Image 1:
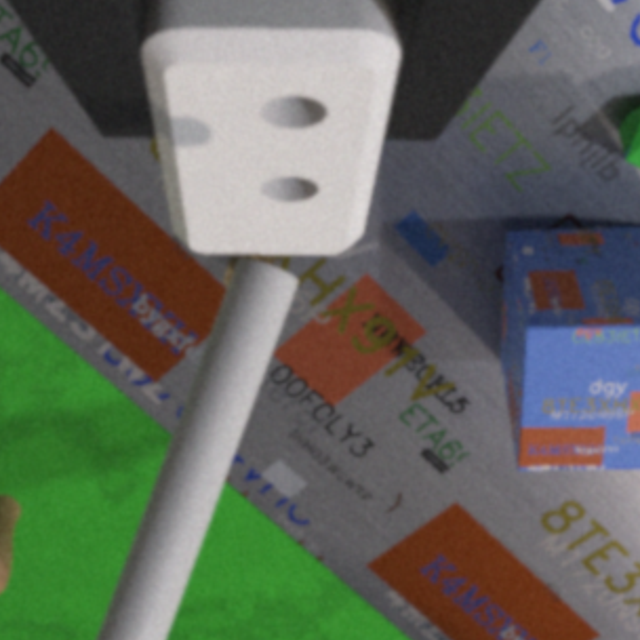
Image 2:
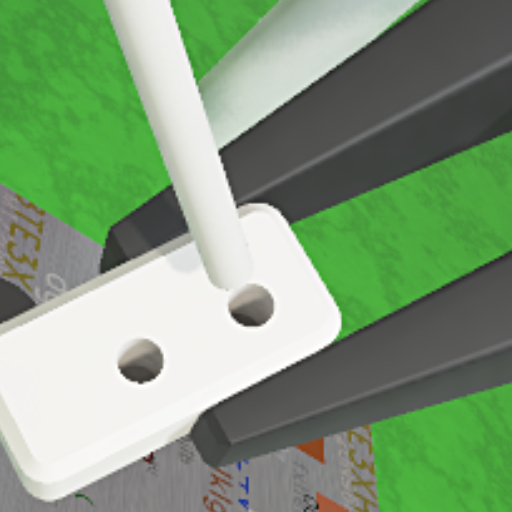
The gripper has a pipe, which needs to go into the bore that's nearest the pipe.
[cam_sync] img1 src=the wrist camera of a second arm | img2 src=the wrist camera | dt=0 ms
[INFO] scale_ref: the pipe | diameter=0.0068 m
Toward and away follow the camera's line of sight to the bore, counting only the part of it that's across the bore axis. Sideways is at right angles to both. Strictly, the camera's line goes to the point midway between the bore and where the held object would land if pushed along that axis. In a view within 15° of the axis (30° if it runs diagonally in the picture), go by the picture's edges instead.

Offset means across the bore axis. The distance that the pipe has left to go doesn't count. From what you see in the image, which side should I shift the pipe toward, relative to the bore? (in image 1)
The right
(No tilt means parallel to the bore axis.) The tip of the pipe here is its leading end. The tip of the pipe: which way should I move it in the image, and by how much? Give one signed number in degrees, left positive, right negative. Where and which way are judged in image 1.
19°
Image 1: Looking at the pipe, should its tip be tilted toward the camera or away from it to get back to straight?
away
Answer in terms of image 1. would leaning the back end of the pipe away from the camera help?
no
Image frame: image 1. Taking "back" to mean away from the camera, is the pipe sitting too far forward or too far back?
too far back
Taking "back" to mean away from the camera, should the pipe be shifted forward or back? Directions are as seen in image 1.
forward
